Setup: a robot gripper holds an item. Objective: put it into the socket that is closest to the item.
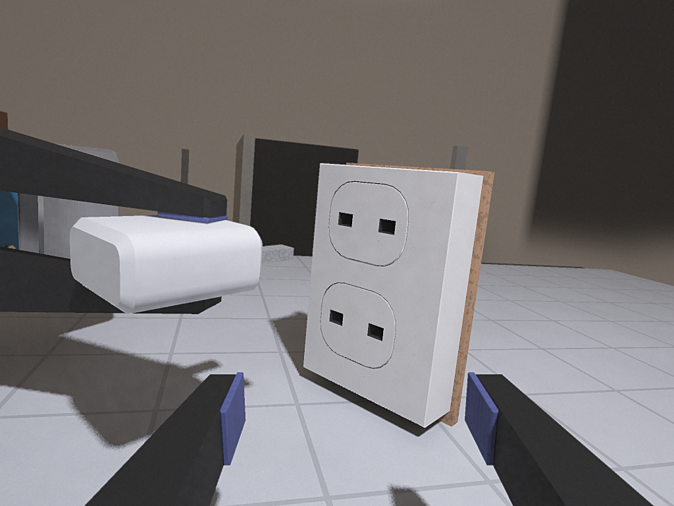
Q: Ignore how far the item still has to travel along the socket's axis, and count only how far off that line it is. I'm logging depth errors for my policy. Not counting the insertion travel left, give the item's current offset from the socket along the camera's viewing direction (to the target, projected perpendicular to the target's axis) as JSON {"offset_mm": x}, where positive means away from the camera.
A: {"offset_mm": 10.3}

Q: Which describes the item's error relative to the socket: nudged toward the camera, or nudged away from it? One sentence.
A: It's nudged away from the camera.

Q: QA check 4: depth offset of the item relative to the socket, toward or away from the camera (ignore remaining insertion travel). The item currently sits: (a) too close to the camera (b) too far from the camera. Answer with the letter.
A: b

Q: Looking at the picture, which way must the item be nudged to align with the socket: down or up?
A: Up

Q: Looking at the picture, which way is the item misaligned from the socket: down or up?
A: Down

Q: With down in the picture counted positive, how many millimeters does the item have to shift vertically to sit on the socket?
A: -7.1 mm
